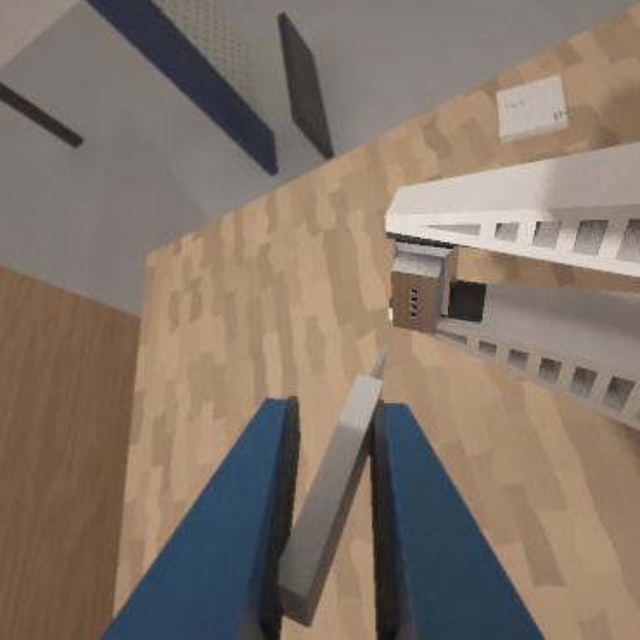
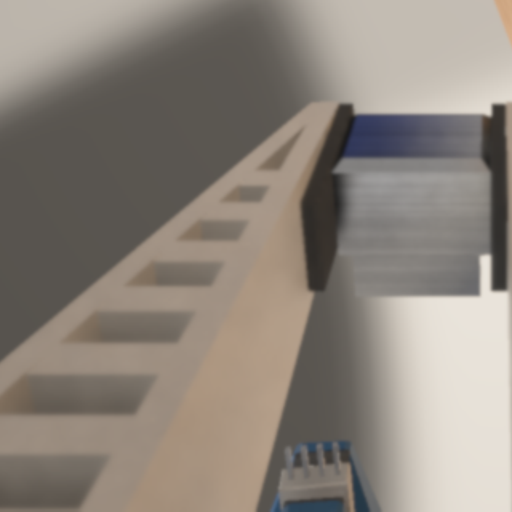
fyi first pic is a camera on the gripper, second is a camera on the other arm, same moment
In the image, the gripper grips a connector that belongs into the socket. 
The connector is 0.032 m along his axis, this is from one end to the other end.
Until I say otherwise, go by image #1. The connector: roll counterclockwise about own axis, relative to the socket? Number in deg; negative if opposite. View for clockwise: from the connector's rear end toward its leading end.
-6
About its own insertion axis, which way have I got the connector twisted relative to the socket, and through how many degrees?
Clockwise, through 6 degrees.
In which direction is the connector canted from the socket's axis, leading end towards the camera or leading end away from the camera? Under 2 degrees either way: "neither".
neither
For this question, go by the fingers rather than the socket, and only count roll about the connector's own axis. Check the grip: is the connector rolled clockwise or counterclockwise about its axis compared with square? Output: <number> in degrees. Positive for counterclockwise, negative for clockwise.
1
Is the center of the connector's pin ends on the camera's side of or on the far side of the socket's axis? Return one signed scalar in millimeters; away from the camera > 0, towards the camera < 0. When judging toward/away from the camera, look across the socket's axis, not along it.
-19
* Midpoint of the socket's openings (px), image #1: (413, 303)
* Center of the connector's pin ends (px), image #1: (383, 363)
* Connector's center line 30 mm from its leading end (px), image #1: (300, 583)
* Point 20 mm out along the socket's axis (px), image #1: (390, 369)
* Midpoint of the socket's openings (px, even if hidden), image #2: (421, 269)
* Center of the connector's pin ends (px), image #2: (311, 446)
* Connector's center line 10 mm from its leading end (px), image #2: (316, 489)
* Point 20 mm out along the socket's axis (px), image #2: (425, 368)
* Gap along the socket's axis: 33 mm
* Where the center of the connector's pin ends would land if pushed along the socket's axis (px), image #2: (293, 285)
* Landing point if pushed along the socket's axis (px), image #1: (429, 240)
